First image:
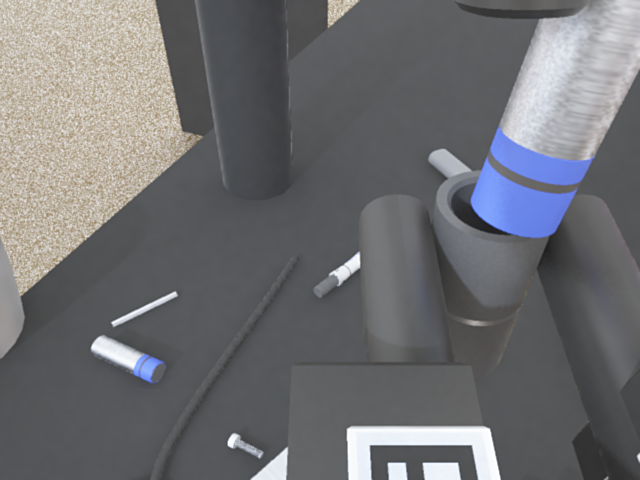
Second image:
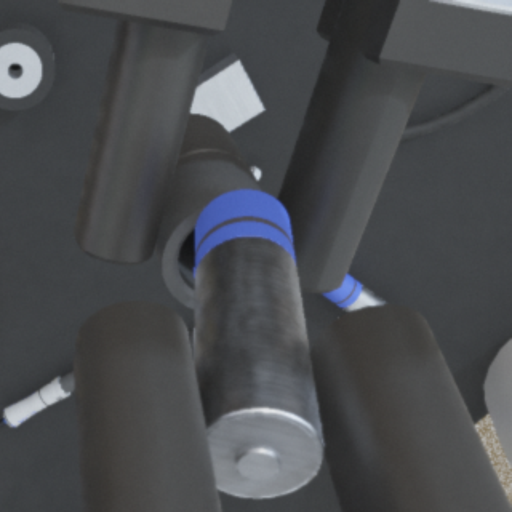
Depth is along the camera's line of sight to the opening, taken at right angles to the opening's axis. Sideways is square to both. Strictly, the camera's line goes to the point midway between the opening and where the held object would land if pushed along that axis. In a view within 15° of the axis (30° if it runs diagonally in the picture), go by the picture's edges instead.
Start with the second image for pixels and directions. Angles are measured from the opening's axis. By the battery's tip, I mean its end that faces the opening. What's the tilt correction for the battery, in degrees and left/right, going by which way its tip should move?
11° left

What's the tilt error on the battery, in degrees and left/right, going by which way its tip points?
11° right

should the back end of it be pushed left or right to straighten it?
right

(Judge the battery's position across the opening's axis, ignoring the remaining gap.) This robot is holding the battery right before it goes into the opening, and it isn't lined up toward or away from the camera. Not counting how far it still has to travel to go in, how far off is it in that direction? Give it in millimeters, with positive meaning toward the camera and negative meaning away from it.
+6 mm

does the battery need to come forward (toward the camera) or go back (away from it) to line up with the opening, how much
back, 6 mm

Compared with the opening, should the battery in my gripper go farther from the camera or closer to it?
It should go farther from the camera.

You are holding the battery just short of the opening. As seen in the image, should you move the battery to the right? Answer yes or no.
No

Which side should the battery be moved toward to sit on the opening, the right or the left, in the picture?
left
